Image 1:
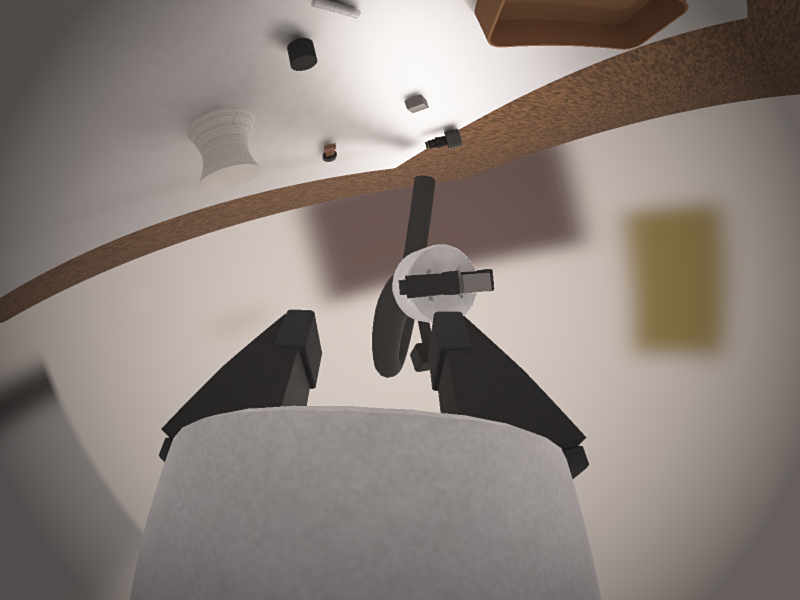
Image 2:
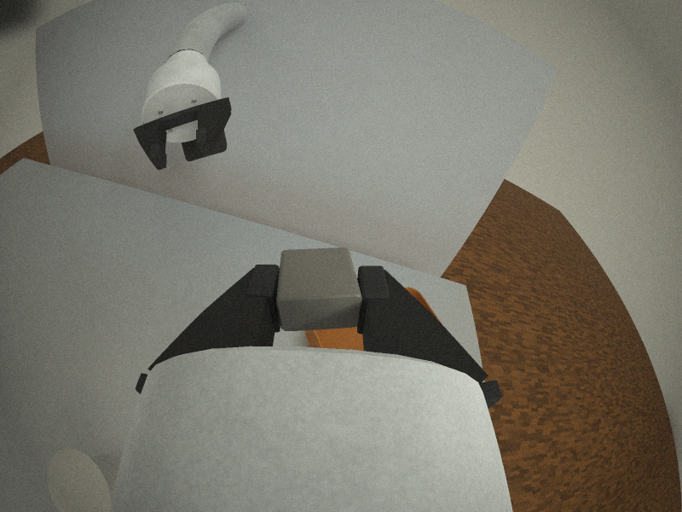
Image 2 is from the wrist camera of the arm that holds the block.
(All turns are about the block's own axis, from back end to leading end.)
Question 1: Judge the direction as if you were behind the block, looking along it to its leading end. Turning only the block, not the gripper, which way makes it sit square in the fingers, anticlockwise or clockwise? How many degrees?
0 degrees
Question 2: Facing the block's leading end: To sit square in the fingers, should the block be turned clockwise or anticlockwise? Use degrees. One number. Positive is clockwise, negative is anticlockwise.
0
